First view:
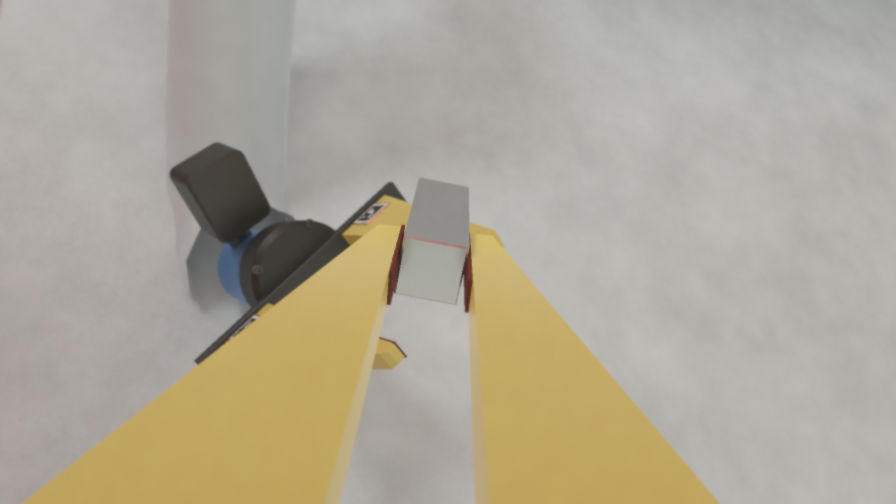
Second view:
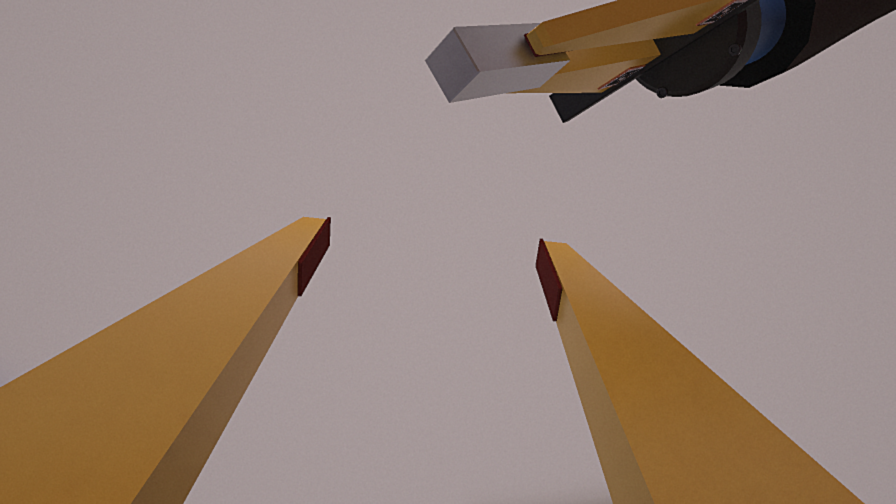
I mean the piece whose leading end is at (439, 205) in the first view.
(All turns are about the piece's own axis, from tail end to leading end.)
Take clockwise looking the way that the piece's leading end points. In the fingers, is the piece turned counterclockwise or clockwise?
Clockwise

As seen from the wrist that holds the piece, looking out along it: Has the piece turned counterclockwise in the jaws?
No

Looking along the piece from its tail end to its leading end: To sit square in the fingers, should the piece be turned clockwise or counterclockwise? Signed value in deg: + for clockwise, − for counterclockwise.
-5

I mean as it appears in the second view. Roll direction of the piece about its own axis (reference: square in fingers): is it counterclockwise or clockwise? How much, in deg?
Counterclockwise, 5°

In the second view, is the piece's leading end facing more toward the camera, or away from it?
Toward
